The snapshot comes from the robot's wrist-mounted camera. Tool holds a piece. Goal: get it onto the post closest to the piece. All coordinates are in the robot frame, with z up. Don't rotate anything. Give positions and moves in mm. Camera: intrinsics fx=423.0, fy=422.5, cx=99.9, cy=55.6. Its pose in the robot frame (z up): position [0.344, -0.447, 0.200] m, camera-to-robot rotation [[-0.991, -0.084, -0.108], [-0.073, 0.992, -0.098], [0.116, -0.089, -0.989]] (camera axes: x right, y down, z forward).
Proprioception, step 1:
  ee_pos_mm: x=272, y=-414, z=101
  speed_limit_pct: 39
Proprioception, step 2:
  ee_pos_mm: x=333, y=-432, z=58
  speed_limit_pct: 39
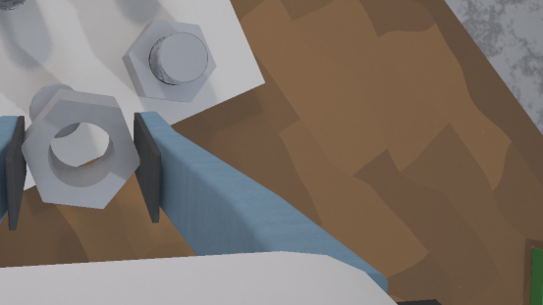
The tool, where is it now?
x=333, y=-432, z=58

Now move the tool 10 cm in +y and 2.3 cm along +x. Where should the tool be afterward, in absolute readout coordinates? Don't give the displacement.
x=356, y=-332, z=58

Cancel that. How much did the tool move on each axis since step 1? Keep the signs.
x=61, y=-18, z=-43

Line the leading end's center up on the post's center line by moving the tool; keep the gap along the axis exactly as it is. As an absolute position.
x=341, y=-440, z=58
